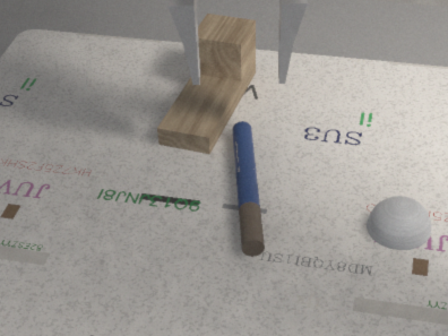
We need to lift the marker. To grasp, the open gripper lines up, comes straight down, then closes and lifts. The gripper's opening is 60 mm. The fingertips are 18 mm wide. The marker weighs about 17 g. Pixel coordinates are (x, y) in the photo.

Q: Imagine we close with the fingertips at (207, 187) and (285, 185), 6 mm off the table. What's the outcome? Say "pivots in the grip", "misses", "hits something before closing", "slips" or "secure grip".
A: secure grip
